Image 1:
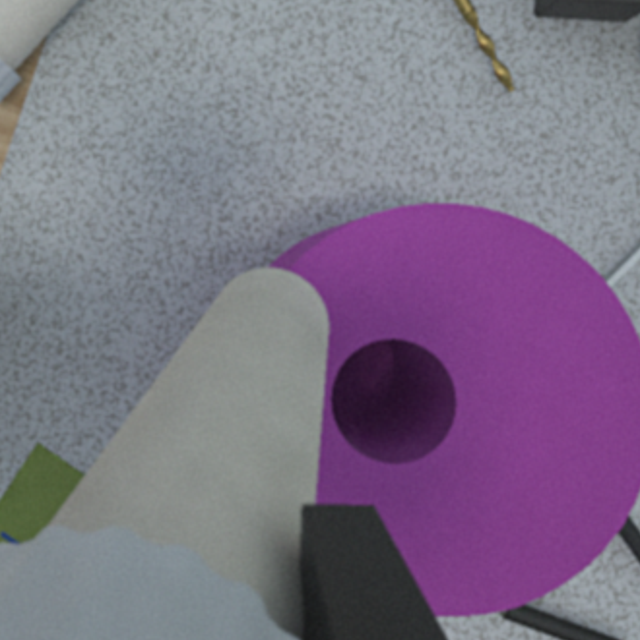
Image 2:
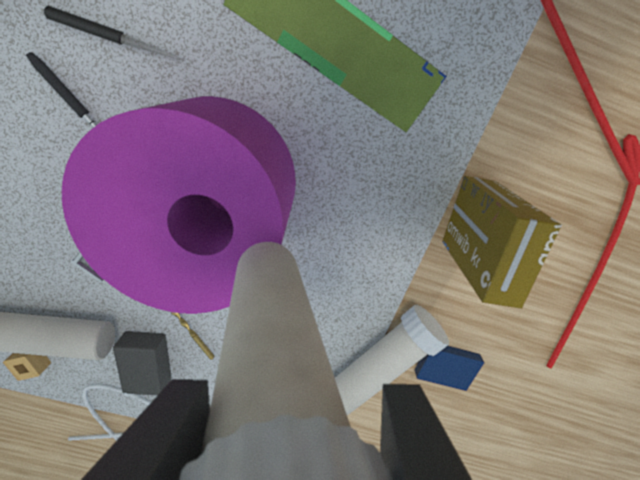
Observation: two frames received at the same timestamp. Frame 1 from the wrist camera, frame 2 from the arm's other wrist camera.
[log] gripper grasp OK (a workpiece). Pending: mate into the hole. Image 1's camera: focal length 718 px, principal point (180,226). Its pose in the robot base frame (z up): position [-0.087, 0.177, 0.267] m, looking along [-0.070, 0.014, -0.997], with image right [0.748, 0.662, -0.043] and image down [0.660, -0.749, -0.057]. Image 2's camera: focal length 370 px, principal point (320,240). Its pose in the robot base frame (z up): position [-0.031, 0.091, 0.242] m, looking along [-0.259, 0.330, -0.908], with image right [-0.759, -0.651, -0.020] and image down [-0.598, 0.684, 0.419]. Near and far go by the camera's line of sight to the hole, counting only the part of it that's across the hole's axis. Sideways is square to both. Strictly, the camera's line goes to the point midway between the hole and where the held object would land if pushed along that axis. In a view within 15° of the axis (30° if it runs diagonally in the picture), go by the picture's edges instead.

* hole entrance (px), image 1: (393,401)
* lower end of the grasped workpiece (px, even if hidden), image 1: (269,323)
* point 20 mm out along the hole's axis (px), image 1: (415,417)
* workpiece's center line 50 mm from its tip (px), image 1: (242,396)
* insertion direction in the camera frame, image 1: [0.04, 0.06, 1.00]
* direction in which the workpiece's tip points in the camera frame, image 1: [0.22, -0.14, 0.97]
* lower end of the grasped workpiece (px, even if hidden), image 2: (267,270)
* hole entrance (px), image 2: (200,226)
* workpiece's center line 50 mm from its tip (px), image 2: (270,314)
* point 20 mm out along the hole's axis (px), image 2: (185,243)
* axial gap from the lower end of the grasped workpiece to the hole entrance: 7.5 mm
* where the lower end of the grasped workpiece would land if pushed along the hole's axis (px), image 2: (269,263)
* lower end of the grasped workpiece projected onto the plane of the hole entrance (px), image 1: (267,321)

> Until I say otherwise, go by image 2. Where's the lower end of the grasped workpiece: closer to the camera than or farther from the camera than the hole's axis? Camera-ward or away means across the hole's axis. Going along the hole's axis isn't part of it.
farther

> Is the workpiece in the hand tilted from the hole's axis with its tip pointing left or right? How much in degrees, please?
left, 3 degrees

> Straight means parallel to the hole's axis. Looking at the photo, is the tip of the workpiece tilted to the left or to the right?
To the left.

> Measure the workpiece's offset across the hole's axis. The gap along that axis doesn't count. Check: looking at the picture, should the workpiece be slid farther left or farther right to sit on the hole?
Farther left

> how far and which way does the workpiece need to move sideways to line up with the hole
37.9 mm left

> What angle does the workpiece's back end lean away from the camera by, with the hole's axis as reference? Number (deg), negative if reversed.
-15

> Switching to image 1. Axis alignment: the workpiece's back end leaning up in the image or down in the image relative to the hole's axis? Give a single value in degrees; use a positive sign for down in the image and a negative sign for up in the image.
+11

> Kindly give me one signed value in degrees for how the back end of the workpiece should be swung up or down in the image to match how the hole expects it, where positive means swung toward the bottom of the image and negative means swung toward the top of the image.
-11°
